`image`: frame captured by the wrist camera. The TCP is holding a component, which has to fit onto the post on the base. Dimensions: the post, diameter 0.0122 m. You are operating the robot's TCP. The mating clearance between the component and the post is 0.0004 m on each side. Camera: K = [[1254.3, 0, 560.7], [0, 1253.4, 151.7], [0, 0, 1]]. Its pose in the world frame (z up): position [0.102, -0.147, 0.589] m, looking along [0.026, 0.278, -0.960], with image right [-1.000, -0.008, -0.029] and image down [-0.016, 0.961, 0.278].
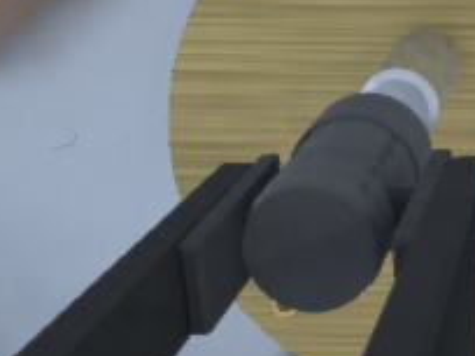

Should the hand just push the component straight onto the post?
Yes. It's lined up and straight, so push it straight on.
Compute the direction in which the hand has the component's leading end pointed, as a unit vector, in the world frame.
[0.00, 0.00, -1.00]
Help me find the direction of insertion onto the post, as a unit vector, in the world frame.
[0.00, 0.00, -1.00]
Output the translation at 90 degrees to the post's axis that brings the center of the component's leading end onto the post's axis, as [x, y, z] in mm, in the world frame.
[0.0, 0.0, 0.0]
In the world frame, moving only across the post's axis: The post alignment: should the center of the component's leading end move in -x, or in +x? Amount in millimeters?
0 mm
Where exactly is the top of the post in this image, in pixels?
[397, 110]
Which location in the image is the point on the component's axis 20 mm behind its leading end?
[341, 199]
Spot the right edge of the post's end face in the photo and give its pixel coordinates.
[429, 110]
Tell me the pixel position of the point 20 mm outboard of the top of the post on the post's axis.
[374, 147]
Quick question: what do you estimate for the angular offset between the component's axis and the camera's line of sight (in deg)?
19°
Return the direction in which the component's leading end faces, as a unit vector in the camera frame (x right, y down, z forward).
[0.03, -0.28, 0.96]
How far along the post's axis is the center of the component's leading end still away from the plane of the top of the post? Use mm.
22 mm
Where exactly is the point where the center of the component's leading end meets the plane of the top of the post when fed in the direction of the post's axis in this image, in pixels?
[397, 110]
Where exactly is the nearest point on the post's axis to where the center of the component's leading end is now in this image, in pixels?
[371, 152]
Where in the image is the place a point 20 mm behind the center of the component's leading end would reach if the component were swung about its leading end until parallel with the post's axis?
[341, 199]
